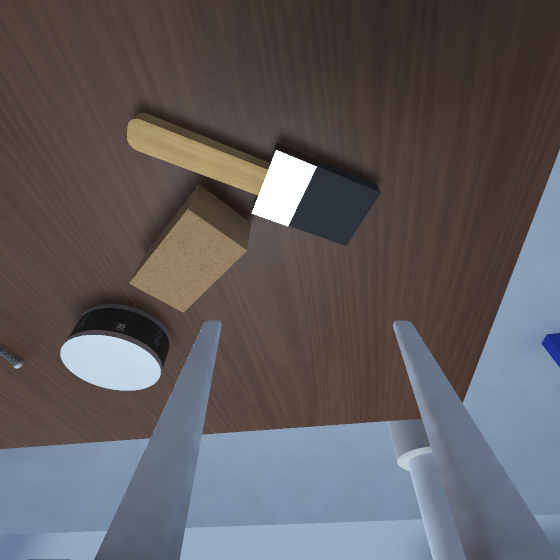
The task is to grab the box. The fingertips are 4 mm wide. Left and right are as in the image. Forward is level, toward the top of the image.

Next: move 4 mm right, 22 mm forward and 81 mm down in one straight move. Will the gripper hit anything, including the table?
No

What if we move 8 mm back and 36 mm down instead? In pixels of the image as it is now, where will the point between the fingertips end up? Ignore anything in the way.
(302, 282)

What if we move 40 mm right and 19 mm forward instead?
(415, 290)

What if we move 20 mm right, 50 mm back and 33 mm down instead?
(333, 336)

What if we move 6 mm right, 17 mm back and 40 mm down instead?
(311, 288)
